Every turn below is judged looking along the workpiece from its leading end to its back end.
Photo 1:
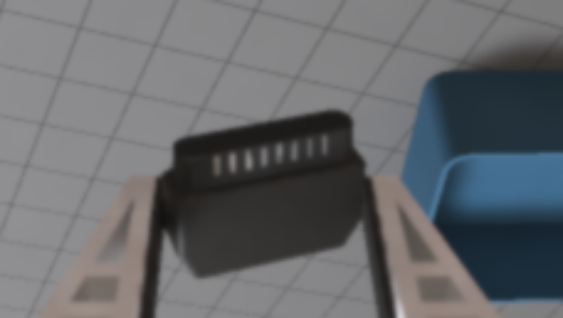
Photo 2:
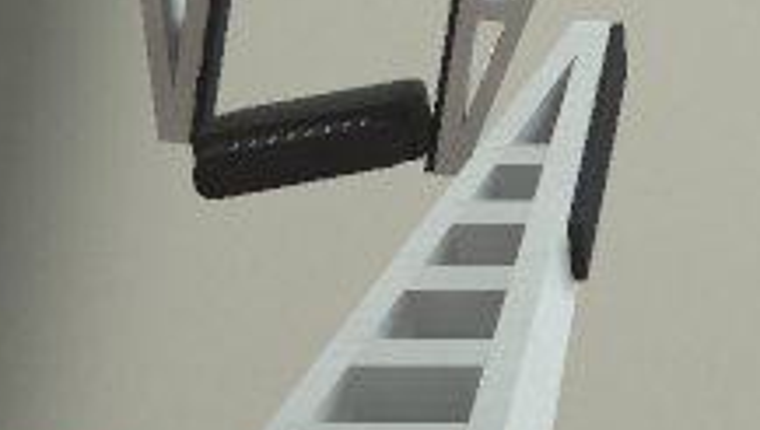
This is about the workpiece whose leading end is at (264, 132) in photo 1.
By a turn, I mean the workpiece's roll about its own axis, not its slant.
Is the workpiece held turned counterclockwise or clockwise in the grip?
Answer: counterclockwise
